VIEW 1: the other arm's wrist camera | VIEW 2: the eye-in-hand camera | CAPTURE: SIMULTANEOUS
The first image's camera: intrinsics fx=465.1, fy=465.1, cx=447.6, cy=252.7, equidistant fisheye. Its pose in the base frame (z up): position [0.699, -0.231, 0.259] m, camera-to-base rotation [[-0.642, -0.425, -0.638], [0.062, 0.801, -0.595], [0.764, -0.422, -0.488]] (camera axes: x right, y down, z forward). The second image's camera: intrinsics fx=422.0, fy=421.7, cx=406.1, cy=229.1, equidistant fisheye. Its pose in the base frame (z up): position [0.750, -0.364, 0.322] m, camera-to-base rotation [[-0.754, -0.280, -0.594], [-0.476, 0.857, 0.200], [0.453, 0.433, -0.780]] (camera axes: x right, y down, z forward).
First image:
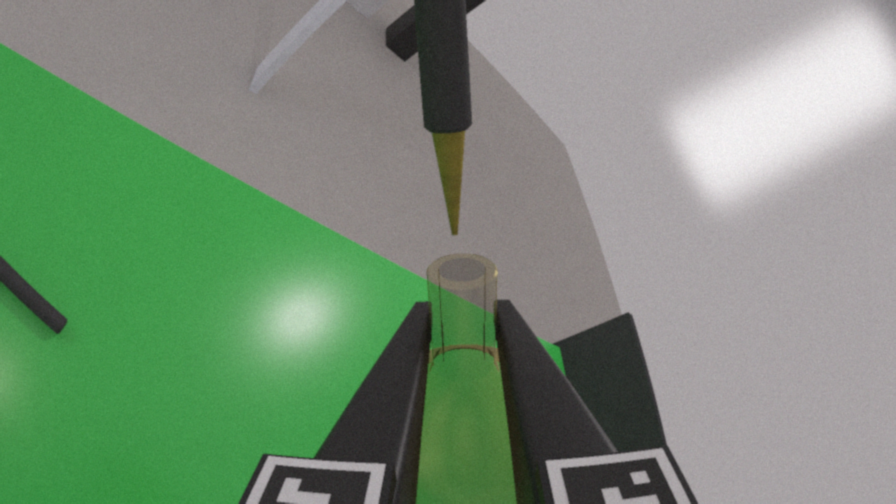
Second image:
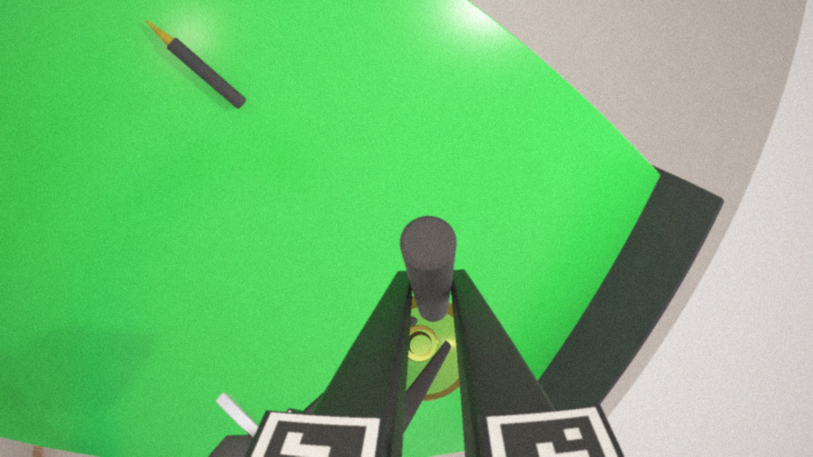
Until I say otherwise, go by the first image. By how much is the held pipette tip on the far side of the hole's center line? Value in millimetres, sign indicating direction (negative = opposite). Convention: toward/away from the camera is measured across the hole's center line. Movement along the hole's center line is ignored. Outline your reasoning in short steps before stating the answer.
Leading end at x=454, y=234, hole at x=461, y=269
Gap along the axis ≈ 2.8 mm
Pushed straight in, it lands at x=455, y=244
Its miss has a component of 25.0 px farther from the camera
Scale that way ≈ 2.01 px/mm
Offset = 25.0 / 2.01 = 12.4 mm
Final answer: 12.4
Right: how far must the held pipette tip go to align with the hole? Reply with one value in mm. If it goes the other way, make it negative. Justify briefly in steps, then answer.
Leading end at x=454, y=234, hole at x=461, y=269
Gap along the axis ≈ 2.8 mm
Pushed straight in, it lands at x=455, y=244
Its miss has a component of 6.1 px left
Scale that way ≈ 4.22 px/mm
Offset = 6.1 / 4.22 = 1.4 mm
Final answer: 1.4
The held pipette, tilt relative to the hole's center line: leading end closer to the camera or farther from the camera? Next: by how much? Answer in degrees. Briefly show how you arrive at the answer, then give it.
If it were straight, the held pipette would be seen about 64° from end-on
It's seen about 65° from end-on
Its back end leans 65 - 64 = 1° farther from the camera, so its leading end points closer to the camera
Final answer: 1° closer
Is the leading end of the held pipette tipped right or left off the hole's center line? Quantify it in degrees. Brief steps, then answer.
Leading end at x=454, y=234
50 mm back along its center line: x=441, y=24
If it were straight, that would be at x=447, y=24
The difference has a component of 6.4 px left
At about 4.68 px/mm, that's 6.4 / 4.68 = 1.4 mm
Its back end leans asin(1.4 / 50) = 2° that way, so its leading end points right
Final answer: 2° right
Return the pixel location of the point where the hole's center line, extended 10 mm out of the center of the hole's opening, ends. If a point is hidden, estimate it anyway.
x=460, y=228
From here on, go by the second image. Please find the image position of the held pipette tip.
x=433, y=317
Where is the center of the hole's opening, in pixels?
x=419, y=343
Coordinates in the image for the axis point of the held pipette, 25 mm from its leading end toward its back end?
x=433, y=307
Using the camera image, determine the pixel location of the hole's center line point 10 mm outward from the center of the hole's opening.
x=418, y=341
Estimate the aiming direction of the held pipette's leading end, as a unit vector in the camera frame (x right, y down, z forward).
[0.07, 0.34, 0.94]
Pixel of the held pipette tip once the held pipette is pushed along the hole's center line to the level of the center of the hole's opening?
x=433, y=318
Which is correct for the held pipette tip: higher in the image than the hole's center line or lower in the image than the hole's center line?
Higher
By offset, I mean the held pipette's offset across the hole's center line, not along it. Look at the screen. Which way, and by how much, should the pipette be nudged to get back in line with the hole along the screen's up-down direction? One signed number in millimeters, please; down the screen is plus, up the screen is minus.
+10.8 mm
